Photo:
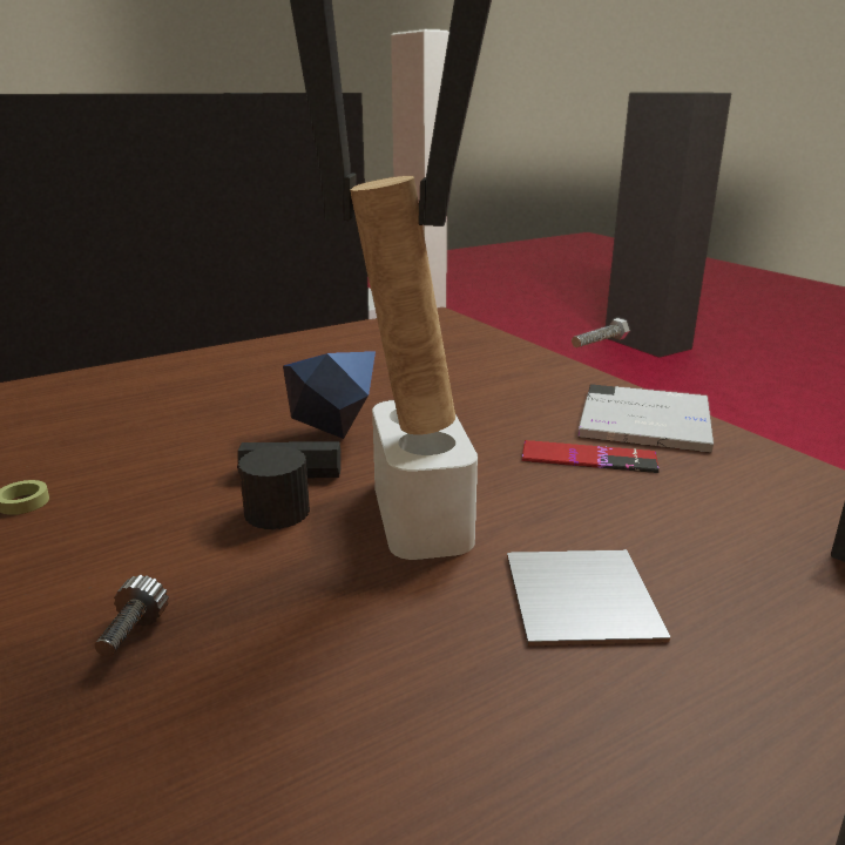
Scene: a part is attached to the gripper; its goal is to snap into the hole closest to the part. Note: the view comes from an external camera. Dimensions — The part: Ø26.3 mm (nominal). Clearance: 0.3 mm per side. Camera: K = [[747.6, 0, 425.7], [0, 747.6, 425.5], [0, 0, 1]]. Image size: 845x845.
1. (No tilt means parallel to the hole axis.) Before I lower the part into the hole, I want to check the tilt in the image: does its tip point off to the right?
Yes
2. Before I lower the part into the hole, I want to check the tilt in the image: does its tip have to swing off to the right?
No
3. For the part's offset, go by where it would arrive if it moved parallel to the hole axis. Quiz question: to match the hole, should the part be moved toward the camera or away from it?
Toward it
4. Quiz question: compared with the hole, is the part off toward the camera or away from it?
Away from it
